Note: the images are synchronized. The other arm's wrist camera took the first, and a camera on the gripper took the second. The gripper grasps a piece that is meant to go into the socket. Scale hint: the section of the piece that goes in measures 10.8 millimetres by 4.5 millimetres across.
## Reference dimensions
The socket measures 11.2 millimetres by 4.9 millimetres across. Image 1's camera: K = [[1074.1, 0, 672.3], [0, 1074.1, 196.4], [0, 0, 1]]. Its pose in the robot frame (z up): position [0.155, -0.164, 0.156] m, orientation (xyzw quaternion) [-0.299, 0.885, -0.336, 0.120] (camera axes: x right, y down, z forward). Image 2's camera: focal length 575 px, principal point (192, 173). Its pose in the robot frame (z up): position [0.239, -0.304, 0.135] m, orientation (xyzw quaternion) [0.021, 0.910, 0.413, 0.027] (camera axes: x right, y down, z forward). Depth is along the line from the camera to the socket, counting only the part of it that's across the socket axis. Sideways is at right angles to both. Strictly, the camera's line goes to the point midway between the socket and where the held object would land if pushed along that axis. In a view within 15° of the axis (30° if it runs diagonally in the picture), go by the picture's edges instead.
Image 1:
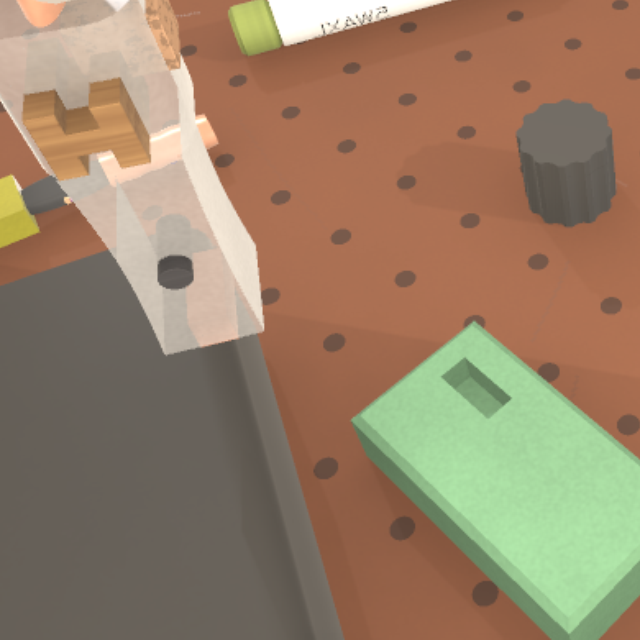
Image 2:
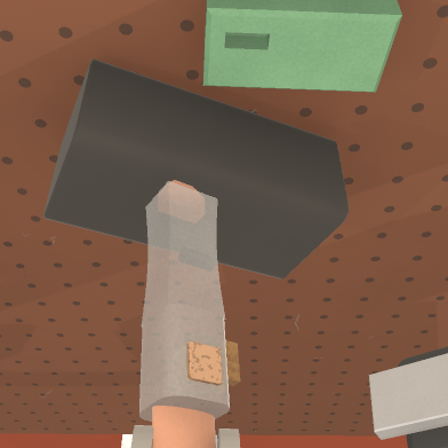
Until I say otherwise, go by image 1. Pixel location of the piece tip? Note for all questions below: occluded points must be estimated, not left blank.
(225, 323)
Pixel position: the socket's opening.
(476, 387)
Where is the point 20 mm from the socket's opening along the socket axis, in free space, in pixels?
(455, 311)
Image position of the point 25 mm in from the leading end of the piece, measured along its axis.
(161, 200)
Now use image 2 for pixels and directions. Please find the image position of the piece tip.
(181, 185)
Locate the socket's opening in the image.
(246, 41)
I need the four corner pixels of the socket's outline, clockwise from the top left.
(225, 32), (270, 33), (267, 49), (224, 48)
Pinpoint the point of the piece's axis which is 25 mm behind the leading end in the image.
(182, 270)
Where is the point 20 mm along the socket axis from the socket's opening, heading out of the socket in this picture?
(249, 93)
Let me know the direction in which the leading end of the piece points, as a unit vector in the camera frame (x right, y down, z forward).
[-0.02, -0.75, 0.66]
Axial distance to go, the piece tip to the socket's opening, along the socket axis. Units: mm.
28.4 mm
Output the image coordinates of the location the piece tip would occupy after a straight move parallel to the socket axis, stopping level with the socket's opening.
(185, 109)
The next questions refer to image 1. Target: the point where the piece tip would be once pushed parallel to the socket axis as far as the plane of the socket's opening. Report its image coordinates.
(285, 432)
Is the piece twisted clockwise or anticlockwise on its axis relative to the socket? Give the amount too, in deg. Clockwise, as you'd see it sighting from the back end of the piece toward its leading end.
29° clockwise
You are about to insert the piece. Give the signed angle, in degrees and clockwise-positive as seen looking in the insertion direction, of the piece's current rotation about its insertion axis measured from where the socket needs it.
+29°
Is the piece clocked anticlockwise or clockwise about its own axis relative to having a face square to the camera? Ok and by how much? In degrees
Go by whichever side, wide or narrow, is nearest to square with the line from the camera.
17° clockwise
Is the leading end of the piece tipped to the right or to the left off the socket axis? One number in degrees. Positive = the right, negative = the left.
-1
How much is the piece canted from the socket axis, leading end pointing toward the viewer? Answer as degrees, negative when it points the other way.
-3
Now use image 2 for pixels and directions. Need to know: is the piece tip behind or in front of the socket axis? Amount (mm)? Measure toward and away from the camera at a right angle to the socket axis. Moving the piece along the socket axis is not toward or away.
23.6 mm behind
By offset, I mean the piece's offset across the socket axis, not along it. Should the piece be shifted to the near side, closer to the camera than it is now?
Yes
